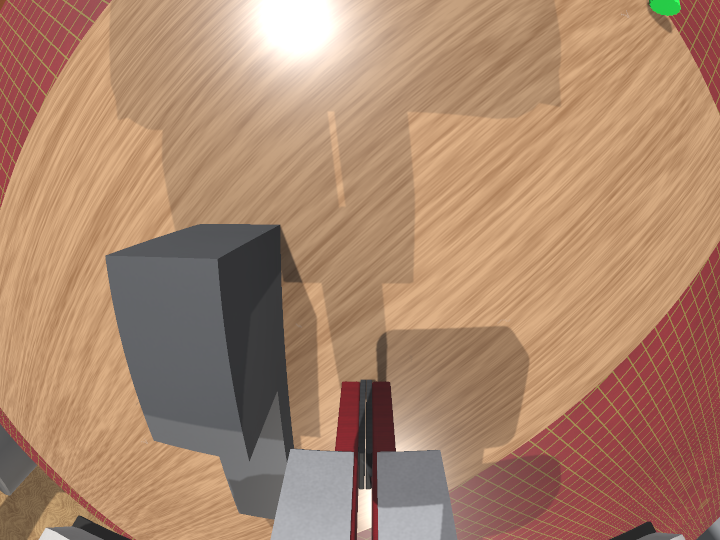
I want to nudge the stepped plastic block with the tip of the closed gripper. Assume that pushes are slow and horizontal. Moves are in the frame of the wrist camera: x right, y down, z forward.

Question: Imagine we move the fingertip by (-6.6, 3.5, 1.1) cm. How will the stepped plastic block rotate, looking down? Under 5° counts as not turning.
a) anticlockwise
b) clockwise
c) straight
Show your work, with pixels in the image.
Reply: The push goes from (365, 399) to (210, 454).
In the image, it goes mostly left.
The center of mass is at (230, 382). Projected to the push's height, it's at (243, 362).
The push's line passes below the center of mass.
Pushing left, below the center of mass, turns it clockwise.
Answer: b

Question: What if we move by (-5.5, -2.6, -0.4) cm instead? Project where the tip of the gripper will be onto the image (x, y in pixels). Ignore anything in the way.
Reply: (201, 322)

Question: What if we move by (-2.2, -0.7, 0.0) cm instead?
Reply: (299, 379)
